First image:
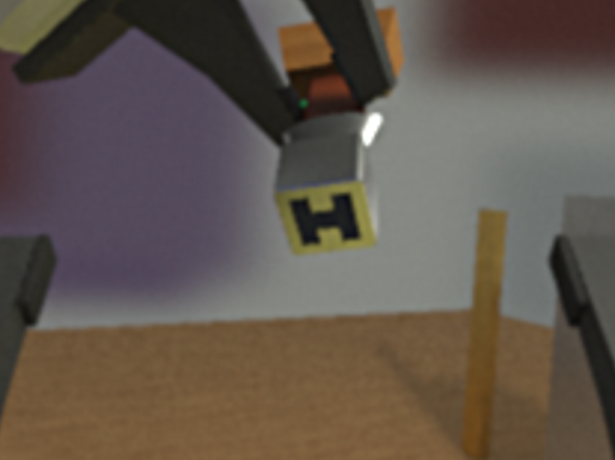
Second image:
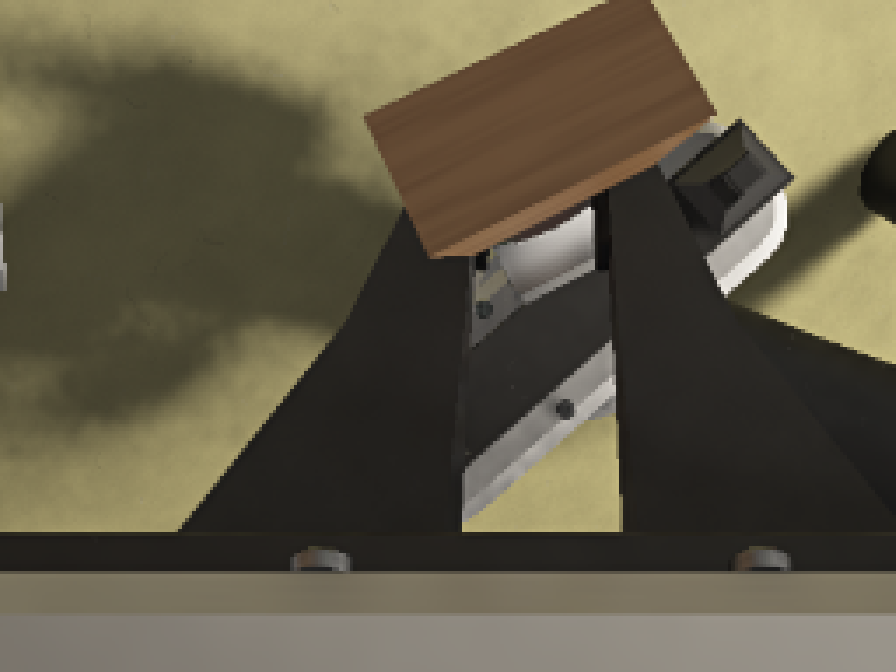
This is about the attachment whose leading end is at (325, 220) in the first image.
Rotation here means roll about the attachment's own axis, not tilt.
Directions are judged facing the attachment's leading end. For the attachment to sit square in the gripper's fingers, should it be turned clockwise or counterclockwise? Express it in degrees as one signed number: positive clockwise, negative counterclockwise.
-27
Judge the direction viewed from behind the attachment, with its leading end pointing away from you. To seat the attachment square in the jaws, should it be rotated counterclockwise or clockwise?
Clockwise
